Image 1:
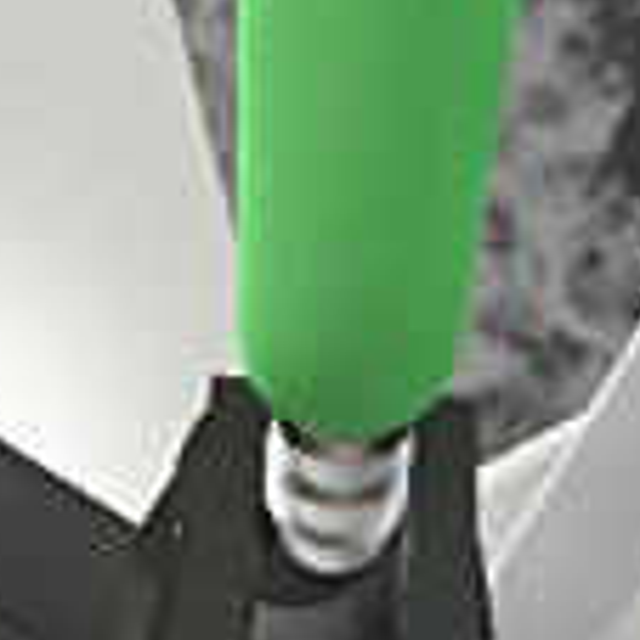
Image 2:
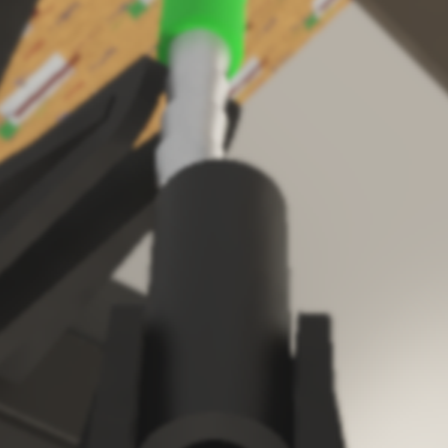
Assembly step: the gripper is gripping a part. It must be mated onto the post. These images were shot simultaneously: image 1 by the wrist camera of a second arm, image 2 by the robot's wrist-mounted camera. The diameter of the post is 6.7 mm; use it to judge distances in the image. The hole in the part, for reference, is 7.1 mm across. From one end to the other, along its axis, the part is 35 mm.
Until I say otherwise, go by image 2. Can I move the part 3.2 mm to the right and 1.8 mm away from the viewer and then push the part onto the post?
No. That move goes the wrong way. Swing the part's back end 2° away from the viewer, pivoting on its leading end. Move the part 3.2 mm to the left and 1.8 mm away from the viewer. Then push it straight on.
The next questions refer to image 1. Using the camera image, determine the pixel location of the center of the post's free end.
(333, 520)
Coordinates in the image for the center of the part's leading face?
(295, 487)
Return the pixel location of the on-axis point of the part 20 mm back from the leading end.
(290, 582)
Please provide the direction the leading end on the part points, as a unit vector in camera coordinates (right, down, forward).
[0.01, -0.38, -0.93]
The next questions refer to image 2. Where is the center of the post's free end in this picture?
(187, 195)
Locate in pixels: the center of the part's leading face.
(220, 213)
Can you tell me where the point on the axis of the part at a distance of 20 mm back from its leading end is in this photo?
(217, 348)
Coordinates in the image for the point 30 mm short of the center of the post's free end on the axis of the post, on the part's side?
(168, 412)
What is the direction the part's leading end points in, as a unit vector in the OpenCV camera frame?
[0.01, -0.52, 0.85]
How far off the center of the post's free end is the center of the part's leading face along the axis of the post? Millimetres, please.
4.9 mm
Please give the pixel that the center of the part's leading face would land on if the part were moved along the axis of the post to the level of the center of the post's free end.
(222, 182)
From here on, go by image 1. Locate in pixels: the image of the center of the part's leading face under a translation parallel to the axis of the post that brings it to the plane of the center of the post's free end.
(296, 456)
